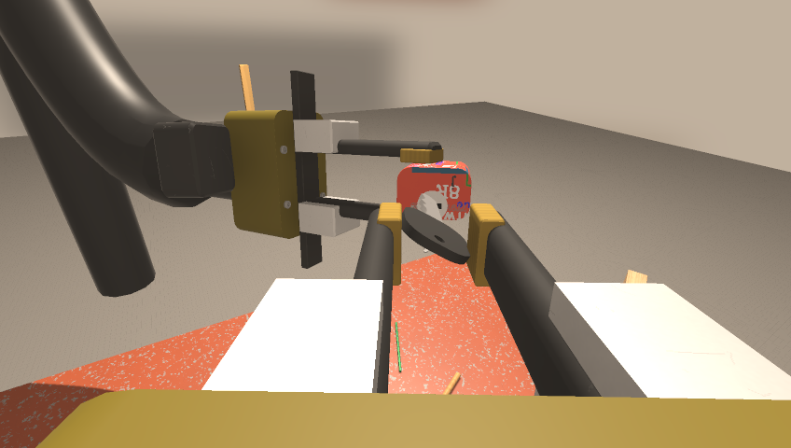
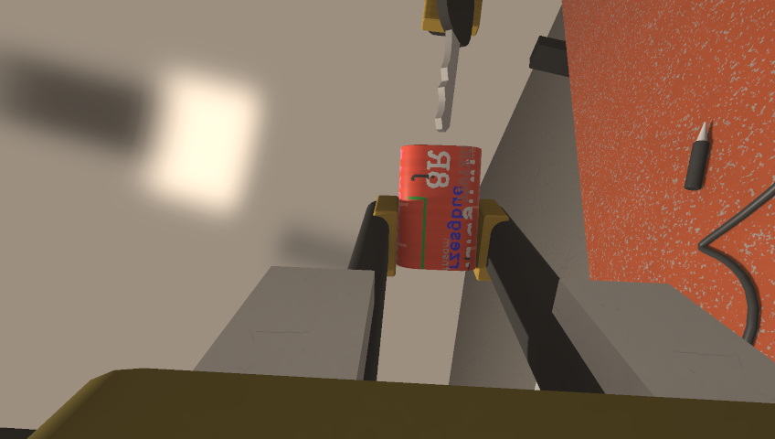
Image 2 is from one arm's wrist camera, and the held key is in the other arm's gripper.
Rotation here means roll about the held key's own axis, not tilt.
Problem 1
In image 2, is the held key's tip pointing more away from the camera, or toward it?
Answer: Toward
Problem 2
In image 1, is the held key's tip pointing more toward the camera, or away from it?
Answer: Away
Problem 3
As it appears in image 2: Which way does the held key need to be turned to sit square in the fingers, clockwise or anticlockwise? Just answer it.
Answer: Clockwise
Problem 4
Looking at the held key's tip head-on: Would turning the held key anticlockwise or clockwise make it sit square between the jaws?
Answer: Clockwise
